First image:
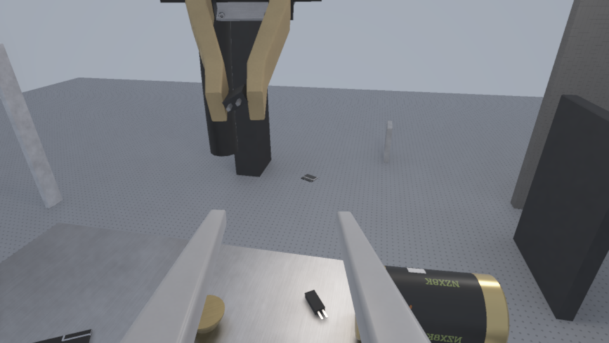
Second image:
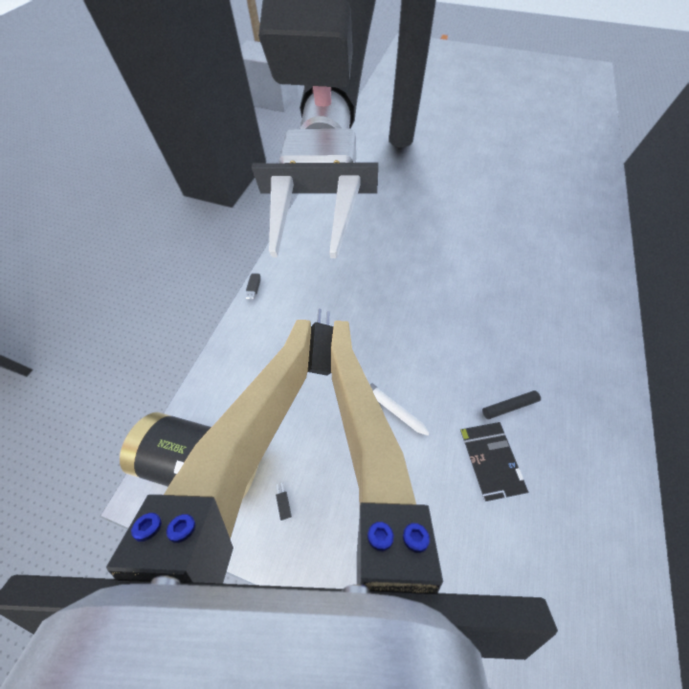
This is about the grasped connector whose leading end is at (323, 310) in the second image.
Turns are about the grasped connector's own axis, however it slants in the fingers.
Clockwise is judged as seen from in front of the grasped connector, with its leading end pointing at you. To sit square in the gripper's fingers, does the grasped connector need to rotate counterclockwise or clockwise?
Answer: clockwise
